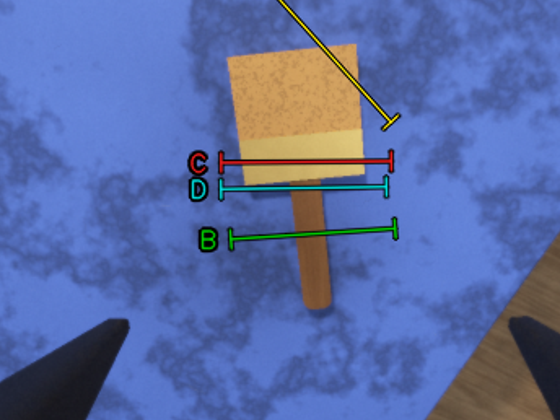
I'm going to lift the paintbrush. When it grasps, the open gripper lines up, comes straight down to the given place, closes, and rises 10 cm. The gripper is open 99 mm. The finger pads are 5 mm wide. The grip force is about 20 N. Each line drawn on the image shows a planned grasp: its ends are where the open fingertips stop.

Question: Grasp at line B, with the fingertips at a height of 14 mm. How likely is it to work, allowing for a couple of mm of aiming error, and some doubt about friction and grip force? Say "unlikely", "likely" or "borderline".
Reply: unlikely
